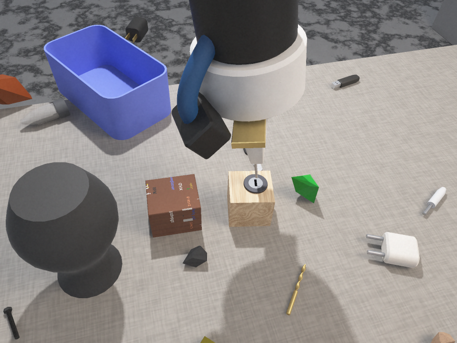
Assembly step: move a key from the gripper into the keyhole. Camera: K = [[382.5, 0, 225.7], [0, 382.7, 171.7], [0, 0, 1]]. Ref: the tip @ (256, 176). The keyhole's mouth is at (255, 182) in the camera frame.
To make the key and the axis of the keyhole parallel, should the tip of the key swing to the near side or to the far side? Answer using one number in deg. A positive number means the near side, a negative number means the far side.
5
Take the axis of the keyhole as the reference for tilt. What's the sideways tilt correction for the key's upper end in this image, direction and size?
Right, 7°
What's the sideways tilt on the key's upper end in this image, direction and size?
Left, 7°
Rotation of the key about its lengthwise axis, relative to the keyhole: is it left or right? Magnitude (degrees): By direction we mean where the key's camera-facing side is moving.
Unclear from this view: probably between 30° left and 6° right. I'd look again from closer, or from another side.
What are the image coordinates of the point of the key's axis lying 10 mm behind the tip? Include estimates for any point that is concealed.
(256, 170)
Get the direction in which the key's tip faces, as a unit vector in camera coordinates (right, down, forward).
[0.11, 0.61, 0.79]
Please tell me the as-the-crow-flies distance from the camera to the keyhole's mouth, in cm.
39.7 cm
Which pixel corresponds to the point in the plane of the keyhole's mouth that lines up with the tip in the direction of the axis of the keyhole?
(255, 182)
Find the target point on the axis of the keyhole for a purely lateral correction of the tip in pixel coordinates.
(256, 176)
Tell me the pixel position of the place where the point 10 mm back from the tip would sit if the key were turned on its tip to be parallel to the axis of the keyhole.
(257, 169)
